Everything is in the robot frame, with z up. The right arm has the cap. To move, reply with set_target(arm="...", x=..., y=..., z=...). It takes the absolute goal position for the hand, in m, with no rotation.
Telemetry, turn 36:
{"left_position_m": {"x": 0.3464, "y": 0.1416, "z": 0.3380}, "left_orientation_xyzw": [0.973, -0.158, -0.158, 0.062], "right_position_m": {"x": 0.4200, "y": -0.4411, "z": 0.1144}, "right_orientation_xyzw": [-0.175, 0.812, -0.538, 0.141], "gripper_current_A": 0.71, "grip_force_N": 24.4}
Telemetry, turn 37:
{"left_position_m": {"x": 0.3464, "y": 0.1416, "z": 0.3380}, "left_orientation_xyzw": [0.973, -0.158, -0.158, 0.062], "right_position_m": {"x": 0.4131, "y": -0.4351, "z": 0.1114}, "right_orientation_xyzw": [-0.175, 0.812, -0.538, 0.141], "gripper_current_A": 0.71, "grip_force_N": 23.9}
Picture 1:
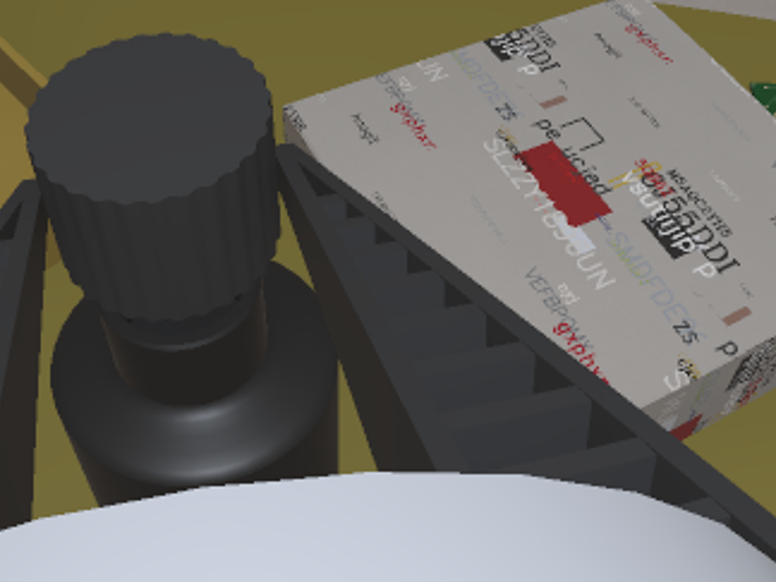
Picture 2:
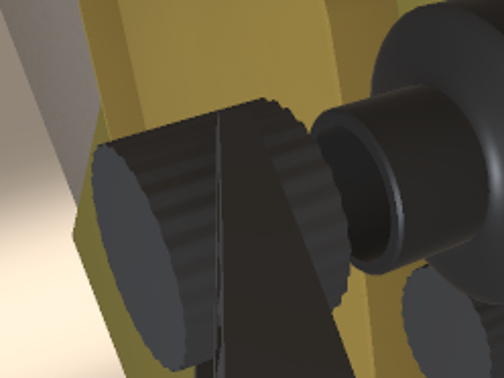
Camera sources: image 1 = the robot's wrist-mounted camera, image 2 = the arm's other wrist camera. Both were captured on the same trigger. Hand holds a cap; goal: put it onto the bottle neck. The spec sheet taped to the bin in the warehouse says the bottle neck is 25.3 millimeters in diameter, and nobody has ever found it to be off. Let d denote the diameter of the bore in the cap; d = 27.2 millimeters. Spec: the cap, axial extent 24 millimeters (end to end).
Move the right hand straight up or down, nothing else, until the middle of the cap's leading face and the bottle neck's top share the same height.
set_target(arm="right", x=0.4131, y=-0.4351, z=0.1014)
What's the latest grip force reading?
23.9 N
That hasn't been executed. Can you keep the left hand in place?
set_target(arm="left", x=0.3464, y=0.1416, z=0.3380)
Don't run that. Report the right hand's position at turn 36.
{"x": 0.4200, "y": -0.4411, "z": 0.1144}
